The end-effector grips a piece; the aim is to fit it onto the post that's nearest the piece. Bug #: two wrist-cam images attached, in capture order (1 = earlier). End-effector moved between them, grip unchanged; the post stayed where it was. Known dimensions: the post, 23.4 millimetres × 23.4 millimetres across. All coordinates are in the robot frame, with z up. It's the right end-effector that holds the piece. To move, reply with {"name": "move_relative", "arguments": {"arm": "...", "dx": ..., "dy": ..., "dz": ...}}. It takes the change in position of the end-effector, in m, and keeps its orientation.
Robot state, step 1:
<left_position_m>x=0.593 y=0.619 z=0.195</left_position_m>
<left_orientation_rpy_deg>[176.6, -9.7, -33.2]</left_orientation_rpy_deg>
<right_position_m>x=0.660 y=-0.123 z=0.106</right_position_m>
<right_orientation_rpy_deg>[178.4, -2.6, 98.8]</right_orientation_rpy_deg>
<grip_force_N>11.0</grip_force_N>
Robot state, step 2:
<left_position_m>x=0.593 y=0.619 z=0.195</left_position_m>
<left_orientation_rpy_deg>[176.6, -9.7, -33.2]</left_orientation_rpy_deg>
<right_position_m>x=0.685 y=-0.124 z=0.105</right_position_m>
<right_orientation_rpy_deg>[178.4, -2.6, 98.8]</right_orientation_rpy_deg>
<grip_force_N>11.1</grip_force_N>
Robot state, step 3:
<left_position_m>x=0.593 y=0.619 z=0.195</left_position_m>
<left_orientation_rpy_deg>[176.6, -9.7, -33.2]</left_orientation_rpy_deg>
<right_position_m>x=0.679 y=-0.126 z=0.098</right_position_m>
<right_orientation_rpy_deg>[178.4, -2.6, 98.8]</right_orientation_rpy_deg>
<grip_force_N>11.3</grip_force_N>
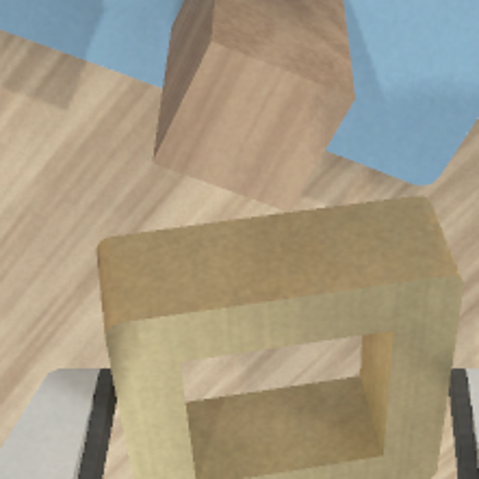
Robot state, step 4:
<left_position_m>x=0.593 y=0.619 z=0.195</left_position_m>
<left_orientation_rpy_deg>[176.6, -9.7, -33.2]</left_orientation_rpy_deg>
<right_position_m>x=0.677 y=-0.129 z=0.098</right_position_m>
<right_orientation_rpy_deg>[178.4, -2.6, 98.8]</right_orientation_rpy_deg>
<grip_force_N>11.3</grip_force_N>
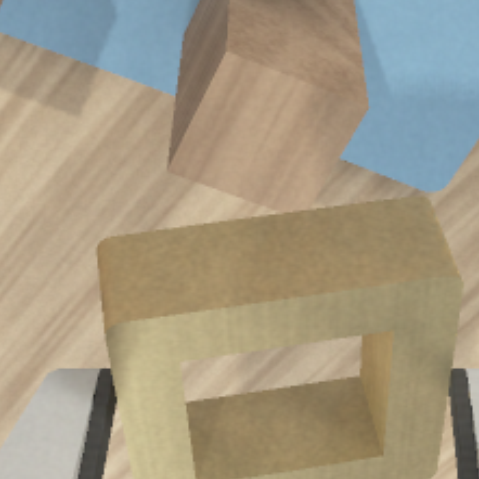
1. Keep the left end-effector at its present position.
{"name": "move_relative", "arguments": {"arm": "left", "dx": 0.000, "dy": 0.000, "dz": 0.000}}
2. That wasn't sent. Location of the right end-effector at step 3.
x=0.679 y=-0.126 z=0.098
